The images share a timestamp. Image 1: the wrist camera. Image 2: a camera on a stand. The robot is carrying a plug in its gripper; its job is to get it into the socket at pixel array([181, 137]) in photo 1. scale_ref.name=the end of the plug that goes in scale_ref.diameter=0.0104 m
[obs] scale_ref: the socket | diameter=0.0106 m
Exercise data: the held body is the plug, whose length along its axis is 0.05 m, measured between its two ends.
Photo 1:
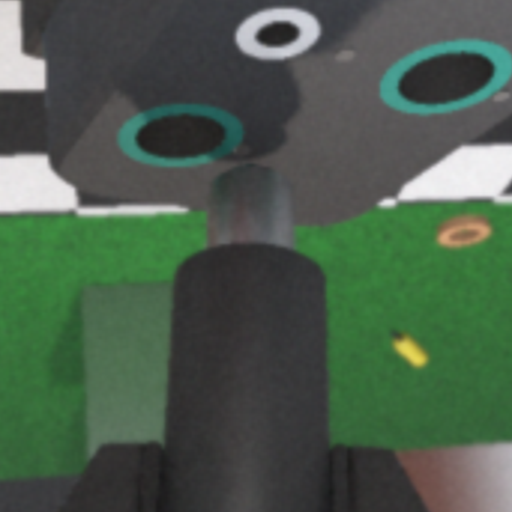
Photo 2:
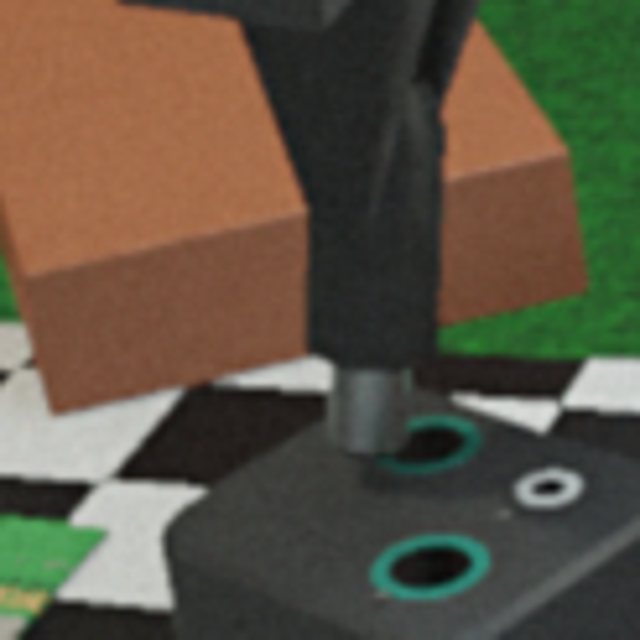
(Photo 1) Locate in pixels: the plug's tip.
(251, 182)
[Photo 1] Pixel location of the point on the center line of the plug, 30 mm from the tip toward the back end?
(247, 413)
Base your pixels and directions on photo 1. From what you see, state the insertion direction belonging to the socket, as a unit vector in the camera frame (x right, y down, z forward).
[-0.10, -0.94, 0.32]
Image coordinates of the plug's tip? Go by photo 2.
(367, 448)
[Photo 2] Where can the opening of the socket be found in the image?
(426, 445)
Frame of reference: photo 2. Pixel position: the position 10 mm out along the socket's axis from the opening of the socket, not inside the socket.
(415, 375)
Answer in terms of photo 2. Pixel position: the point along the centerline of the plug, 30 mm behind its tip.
(375, 225)
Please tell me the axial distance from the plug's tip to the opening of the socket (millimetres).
3.9 mm
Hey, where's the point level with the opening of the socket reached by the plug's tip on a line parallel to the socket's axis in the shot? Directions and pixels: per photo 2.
(372, 475)
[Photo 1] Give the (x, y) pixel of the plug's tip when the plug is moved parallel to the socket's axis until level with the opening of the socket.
(248, 153)
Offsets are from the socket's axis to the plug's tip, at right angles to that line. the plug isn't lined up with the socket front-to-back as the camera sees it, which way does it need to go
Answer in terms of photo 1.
forward, toward the camera
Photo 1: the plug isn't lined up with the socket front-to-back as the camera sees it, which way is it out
back, away from the camera
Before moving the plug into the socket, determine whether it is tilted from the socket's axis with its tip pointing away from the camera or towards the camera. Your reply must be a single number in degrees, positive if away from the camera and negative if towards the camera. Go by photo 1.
9
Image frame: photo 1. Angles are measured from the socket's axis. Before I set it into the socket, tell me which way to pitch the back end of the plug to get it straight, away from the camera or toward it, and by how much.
Away from the camera by 9°
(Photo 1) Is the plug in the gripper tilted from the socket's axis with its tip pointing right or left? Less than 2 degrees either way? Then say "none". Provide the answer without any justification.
right
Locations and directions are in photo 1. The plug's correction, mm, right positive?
-7.8 mm
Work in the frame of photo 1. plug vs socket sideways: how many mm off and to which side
7.8 mm, right
